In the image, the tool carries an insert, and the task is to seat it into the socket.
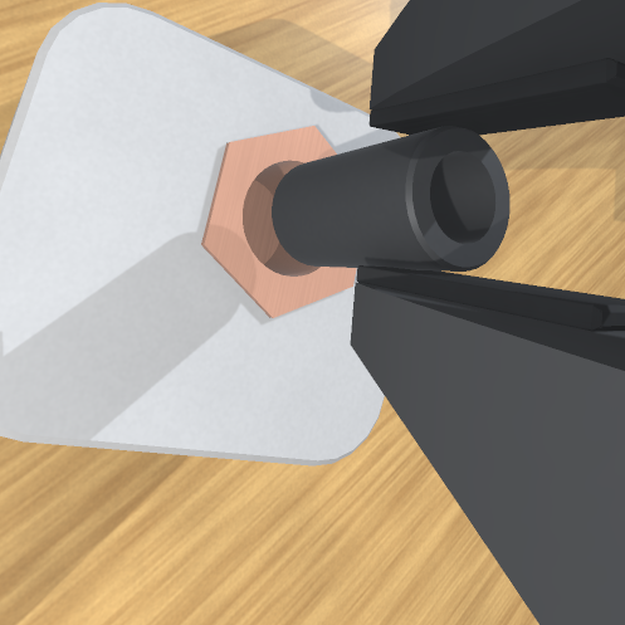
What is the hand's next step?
Shift the insert 1.5 mm away from the viewer. Then guide it straight in.
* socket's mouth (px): [294, 218]
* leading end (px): [317, 213]
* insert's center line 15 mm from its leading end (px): [389, 205]
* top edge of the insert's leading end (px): [311, 162]
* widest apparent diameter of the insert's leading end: 104 px
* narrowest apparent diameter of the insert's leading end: 87 px
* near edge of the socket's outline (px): [242, 223]
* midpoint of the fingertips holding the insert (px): [397, 200]
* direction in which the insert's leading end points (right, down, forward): [-0.50, 0.08, 0.86]
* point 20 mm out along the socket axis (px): [379, 208]
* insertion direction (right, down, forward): [-0.50, 0.09, 0.86]
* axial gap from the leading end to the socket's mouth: 8.5 mm
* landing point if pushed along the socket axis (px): [286, 217]
